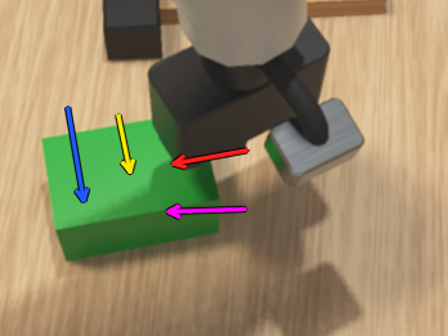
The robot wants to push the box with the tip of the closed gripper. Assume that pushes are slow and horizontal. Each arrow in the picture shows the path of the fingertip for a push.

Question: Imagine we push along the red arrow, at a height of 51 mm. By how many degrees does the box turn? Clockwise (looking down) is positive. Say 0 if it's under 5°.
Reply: 0
